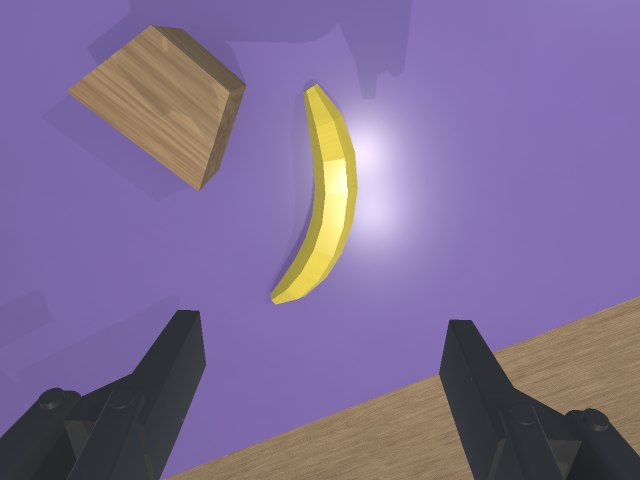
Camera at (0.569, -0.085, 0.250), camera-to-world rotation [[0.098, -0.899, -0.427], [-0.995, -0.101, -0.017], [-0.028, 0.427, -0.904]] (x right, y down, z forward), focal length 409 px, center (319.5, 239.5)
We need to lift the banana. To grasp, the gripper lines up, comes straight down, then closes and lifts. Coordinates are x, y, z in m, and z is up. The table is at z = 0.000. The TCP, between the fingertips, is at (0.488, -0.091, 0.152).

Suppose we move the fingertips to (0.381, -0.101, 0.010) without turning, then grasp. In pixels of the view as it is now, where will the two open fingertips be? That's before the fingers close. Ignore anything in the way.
(275, 332) and (375, 335)

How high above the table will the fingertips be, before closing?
0.010 m

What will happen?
The fingers miss it, and close on air.
